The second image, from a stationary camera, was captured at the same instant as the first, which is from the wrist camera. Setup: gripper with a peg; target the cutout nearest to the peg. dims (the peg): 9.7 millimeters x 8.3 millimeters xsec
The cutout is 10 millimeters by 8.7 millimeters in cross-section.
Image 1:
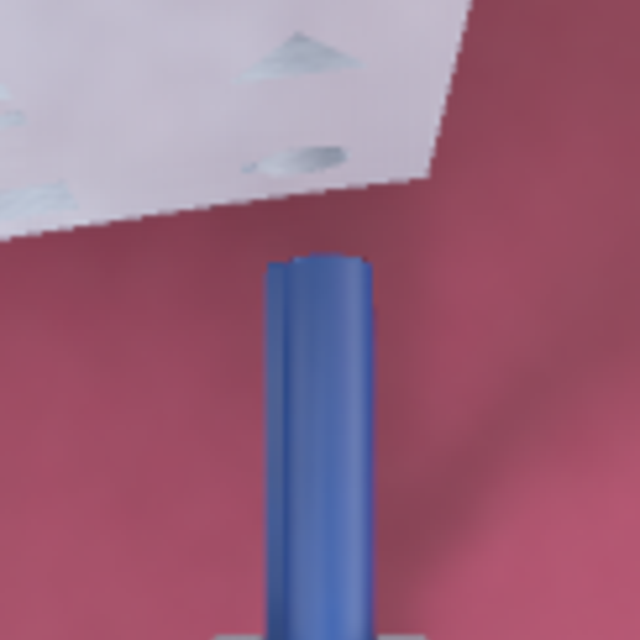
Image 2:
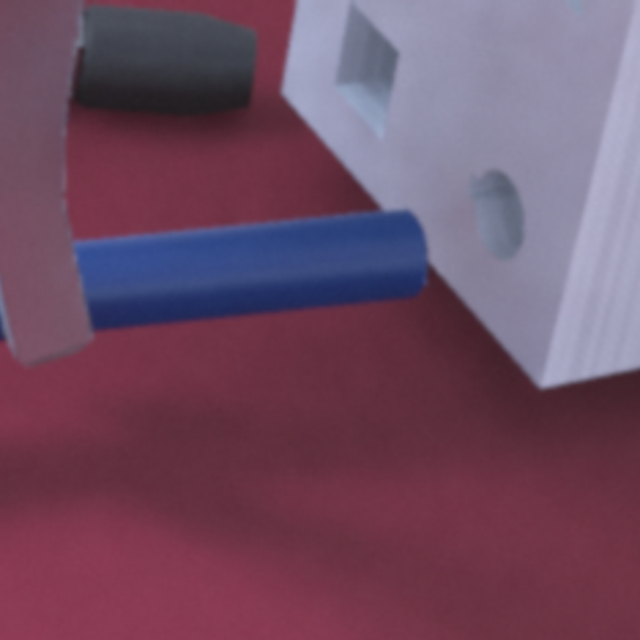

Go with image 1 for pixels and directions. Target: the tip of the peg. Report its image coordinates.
[327, 263]
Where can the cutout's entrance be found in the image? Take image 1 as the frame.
[302, 161]
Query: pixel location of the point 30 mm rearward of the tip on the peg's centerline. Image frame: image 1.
[327, 594]
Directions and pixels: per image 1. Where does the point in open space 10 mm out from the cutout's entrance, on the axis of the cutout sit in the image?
[318, 266]
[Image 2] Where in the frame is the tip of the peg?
[411, 253]
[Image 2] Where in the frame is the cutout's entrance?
[499, 215]
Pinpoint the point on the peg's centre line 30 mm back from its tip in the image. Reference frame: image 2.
[102, 284]
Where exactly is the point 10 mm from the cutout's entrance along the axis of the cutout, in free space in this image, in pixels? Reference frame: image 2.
[404, 233]
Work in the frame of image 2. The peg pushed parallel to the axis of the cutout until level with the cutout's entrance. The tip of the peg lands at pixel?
[500, 236]
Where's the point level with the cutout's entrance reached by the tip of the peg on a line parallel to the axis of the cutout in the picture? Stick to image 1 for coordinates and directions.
[313, 164]
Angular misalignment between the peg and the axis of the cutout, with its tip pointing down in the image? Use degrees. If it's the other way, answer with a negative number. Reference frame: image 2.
5
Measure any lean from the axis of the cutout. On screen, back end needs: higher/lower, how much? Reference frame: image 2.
Lower, 5°
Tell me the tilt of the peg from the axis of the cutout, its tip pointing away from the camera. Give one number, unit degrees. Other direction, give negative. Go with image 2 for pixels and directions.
-6
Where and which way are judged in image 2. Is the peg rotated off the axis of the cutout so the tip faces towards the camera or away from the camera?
towards
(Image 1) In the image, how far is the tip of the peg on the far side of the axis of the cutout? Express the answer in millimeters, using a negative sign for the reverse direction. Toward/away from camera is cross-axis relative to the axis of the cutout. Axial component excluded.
1.8
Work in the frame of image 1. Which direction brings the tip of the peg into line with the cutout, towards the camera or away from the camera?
towards
